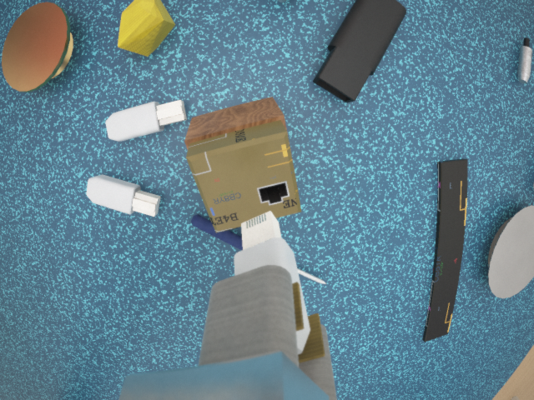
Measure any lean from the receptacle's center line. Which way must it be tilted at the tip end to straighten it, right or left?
left
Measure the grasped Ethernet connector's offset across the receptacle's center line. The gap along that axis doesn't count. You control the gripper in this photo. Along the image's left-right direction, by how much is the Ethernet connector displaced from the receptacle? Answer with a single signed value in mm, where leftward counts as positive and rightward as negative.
+7.9 mm
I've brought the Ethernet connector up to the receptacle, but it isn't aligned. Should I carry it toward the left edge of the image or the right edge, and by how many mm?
The right edge, 7.9 mm
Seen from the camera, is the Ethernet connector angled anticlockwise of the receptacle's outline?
Yes
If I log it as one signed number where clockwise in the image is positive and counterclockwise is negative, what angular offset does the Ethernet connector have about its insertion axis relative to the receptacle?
-15.1°
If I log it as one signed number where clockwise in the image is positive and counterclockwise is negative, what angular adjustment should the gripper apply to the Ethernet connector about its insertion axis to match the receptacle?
15.1°
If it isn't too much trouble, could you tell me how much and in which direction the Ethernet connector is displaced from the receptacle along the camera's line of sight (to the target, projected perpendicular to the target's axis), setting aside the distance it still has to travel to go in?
7.1 mm toward the camera
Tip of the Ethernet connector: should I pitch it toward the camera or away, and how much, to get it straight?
Away, 5.8°
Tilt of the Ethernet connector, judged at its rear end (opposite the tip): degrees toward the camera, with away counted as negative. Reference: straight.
-5.8°
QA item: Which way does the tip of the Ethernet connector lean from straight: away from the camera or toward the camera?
The tip leans 5.8° toward the camera.
